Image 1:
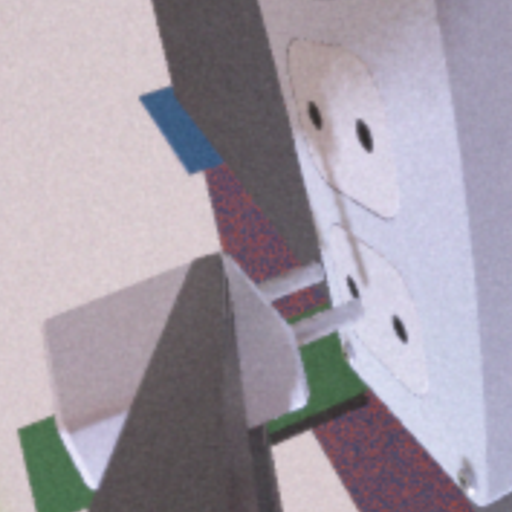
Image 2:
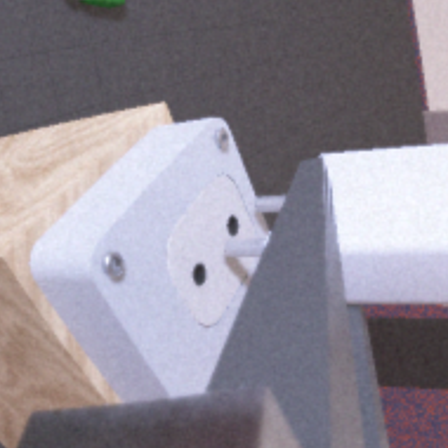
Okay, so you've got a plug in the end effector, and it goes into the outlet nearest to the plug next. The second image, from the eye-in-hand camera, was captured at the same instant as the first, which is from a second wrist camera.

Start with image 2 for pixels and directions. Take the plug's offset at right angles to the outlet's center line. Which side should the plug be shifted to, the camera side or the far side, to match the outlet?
The camera side, 8.8 mm.

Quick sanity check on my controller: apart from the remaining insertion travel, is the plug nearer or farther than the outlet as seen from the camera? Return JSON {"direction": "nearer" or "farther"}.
{"direction": "farther"}

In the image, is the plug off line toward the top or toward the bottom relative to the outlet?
Toward the top

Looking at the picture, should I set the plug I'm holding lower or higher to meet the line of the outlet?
lower

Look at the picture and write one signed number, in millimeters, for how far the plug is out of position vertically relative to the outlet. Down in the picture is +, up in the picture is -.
-5.9 mm
